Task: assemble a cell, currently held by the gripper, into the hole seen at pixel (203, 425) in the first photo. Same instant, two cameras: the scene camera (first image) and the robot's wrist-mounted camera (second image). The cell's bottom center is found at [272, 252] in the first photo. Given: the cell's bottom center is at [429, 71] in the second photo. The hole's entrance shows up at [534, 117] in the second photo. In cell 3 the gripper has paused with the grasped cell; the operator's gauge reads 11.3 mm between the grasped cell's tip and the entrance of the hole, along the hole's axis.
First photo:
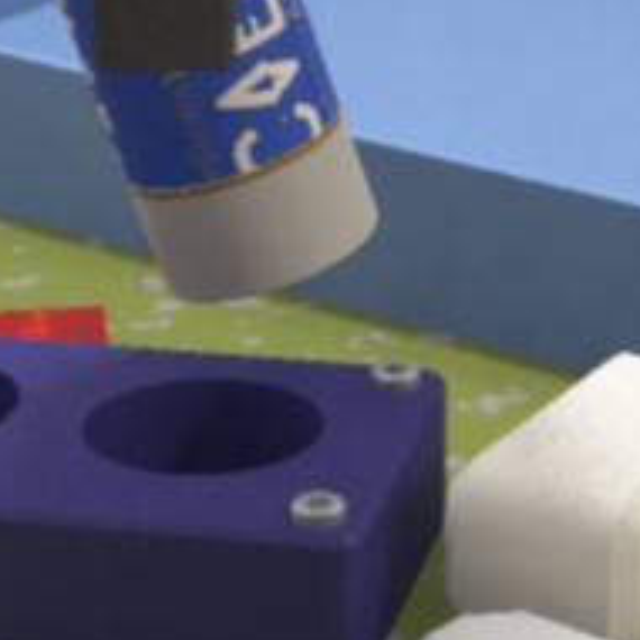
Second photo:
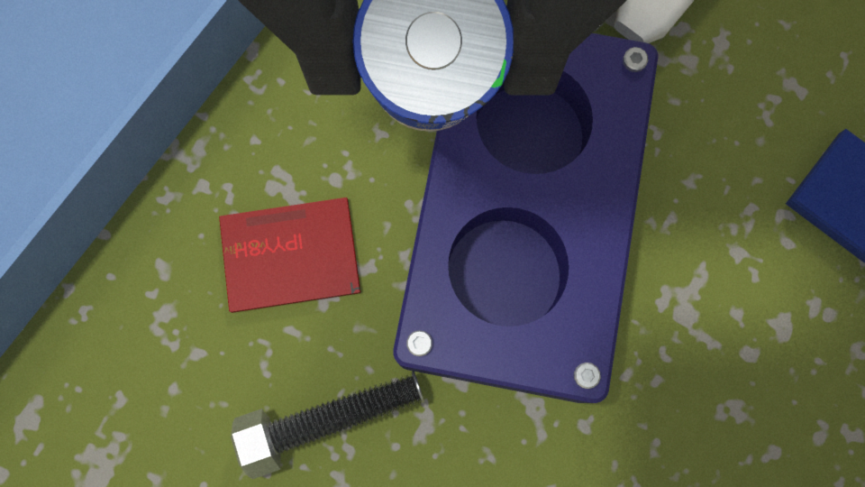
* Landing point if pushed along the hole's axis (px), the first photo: [275, 342]
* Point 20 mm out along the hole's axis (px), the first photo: [197, 257]
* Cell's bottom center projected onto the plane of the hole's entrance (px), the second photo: [429, 91]
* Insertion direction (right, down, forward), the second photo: [0.00, 0.19, 0.98]
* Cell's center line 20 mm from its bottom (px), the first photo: [216, 96]
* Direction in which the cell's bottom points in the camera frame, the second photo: [-0.02, -0.11, 0.99]
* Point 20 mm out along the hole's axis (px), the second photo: [546, 85]

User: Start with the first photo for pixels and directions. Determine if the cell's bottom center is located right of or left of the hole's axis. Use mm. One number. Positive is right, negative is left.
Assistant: 8.5

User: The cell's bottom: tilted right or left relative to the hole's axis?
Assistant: Right

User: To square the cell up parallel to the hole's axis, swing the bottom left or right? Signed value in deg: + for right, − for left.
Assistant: -17.4

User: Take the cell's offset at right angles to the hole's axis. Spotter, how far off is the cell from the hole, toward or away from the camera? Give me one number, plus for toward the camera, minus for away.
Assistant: -23.9 mm

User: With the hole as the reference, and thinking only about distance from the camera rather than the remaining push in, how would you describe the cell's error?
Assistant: Further from the camera than the target
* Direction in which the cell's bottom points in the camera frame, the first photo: [0.30, 0.85, 0.42]

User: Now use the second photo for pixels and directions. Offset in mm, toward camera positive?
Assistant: -2.4 mm

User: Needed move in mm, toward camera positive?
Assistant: 2.4 mm

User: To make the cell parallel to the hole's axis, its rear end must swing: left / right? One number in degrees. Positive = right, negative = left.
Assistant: -3.9
